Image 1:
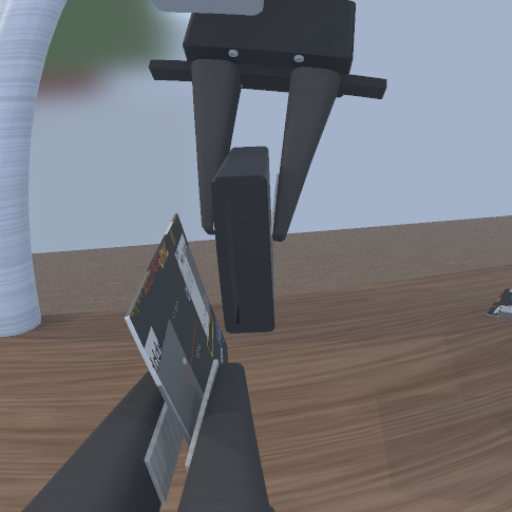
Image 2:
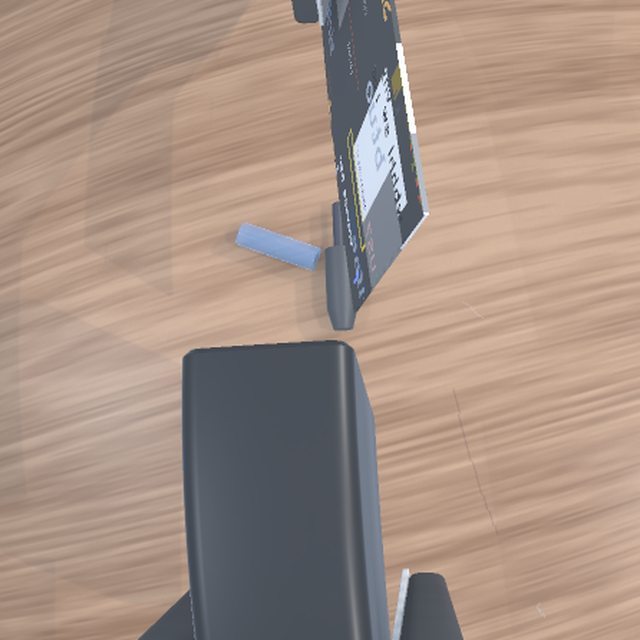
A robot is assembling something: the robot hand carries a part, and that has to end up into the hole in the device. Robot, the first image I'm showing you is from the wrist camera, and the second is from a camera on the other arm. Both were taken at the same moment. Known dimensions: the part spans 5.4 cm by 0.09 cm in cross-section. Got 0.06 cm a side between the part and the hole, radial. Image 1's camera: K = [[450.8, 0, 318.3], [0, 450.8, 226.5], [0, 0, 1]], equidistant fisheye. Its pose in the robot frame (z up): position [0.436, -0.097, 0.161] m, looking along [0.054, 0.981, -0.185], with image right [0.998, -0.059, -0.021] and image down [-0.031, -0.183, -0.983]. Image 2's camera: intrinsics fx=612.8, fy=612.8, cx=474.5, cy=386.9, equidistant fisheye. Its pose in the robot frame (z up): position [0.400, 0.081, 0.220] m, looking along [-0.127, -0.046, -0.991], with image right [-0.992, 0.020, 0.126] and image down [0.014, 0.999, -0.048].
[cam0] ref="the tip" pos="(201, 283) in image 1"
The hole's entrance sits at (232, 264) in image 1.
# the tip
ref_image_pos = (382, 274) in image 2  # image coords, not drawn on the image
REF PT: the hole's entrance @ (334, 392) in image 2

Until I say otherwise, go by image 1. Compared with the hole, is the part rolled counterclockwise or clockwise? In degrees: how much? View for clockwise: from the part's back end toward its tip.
14° counterclockwise

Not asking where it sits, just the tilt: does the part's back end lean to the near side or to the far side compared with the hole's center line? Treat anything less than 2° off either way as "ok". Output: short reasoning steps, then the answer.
If it were straight, the part would be seen about 27° from end-on
It's seen about 20° from end-on
Its back end leans 27 - 20 = 7° to the near side, so its tip points to the far side
=> Near side

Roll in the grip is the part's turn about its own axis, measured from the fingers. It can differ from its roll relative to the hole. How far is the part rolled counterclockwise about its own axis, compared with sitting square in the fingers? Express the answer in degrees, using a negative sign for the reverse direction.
+16

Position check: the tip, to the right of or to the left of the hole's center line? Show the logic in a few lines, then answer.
Tip at (201, 283), hole at (232, 264)
Gap along the axis ≈ 20.6 mm
Pushed straight in, it lands at (208, 261)
Its miss has a component of 23.3 px left
Scale that way ≈ 2.48 px/mm
Offset = 23.3 / 2.48 = 9.4 mm
=> Left

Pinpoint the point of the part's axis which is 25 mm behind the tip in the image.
(198, 311)

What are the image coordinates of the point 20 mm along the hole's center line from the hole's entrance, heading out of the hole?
(227, 286)

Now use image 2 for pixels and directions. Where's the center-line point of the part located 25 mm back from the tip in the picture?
(365, 151)

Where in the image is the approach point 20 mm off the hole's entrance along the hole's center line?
(331, 283)

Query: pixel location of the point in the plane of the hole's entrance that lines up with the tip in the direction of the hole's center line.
(387, 388)
